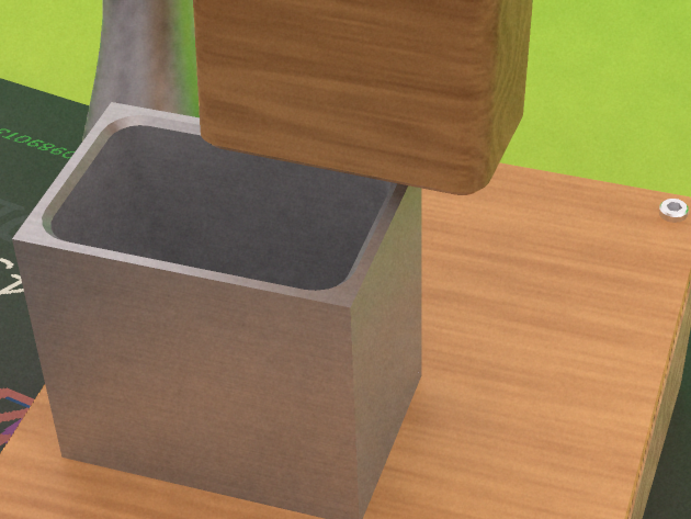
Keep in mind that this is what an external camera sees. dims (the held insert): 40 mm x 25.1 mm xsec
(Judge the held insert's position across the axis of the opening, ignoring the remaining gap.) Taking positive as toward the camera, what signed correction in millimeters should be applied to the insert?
+9.5 mm
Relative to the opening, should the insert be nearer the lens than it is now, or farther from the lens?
Nearer
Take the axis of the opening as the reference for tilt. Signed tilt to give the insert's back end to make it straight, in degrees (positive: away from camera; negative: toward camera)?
-6°
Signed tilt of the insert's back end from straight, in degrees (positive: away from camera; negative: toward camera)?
+6°
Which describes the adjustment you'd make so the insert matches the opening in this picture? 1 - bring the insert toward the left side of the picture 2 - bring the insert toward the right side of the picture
1
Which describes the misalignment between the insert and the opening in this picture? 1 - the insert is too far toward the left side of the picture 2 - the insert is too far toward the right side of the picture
2
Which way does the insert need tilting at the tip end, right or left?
Right
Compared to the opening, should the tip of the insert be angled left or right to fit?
Right.
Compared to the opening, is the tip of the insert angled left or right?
Left.
